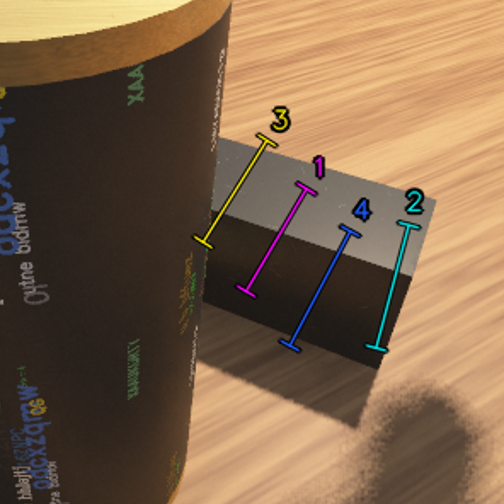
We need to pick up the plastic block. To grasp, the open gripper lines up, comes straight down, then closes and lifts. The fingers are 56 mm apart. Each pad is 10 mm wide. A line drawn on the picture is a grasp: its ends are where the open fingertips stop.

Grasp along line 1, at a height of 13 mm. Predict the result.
It's held firmly, and lifts cleanly.
